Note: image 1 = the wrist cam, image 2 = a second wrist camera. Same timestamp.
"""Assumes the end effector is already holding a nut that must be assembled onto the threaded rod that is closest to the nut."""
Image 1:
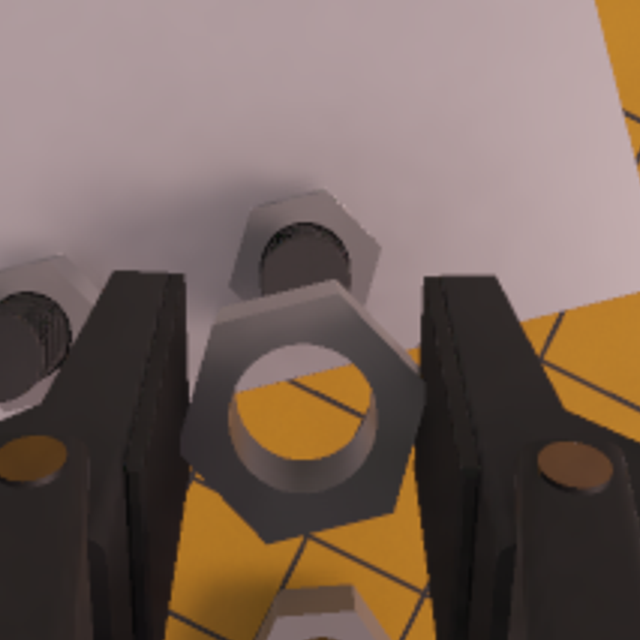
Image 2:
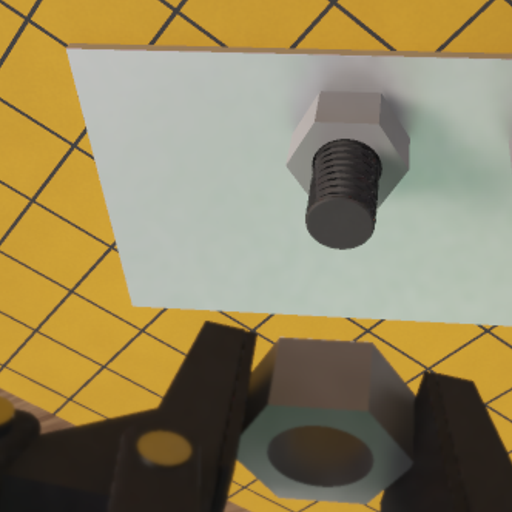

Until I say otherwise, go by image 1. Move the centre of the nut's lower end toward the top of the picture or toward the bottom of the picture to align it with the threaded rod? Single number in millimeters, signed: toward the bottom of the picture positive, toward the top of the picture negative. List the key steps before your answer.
Leading end at (303, 392), threaded rod at (305, 280)
Gap along the axis ≈ 37.9 mm
Pushed straight on, it lands at (303, 326)
Its miss has a component of 45.8 px toward the bottom of the picture
Scale that way ≈ 7.9 px/mm
Offset = 45.8 / 7.9 = 5.8 mm
So: -5.8
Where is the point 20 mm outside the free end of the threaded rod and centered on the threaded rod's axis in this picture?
(305, 303)
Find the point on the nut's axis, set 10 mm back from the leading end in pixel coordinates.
(302, 418)
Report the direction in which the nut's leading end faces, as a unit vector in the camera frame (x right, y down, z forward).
[0.00, 0.02, 1.00]
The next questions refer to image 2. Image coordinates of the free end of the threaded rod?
(339, 225)
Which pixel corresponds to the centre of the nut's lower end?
(327, 388)
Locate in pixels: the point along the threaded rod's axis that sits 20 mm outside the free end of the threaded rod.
(329, 314)
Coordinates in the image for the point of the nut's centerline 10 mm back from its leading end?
(320, 456)
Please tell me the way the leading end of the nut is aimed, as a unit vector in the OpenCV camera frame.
[0.10, -0.66, 0.74]
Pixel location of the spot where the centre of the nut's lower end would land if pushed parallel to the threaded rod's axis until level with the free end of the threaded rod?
(349, 199)
